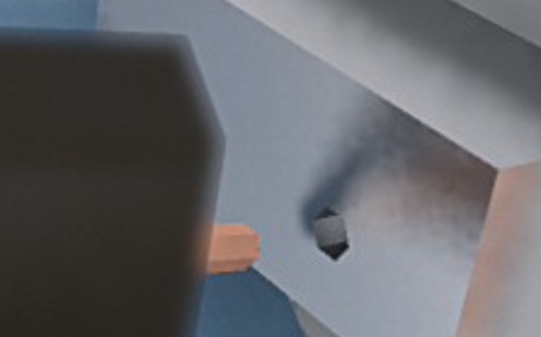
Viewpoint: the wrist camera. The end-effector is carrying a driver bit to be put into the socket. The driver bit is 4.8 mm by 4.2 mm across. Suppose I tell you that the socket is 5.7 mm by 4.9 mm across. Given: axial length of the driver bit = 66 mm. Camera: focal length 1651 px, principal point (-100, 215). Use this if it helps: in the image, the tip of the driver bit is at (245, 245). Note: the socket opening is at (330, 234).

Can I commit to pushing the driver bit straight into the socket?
Not yet. Tilt the driver bit's rear end 6.9 degrees down in the image and 5.2 degrees away from the camera, pivoting on its tip. Shift the driver bit 0.8 mm down in the image and 5.0 mm towards the camera. Then guide it straight in.
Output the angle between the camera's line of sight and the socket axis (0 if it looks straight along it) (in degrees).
51.9 degrees
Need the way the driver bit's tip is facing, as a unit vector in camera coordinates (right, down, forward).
[0.88, -0.05, 0.48]
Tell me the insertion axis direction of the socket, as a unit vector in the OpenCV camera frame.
[0.90, -0.18, 0.41]
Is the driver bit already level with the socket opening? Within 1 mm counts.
No
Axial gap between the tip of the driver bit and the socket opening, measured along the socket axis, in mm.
6.8 mm
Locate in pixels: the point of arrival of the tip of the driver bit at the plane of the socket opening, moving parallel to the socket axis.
(299, 233)
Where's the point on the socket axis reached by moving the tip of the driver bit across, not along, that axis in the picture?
(276, 246)
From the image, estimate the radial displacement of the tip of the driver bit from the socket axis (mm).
5.0 mm
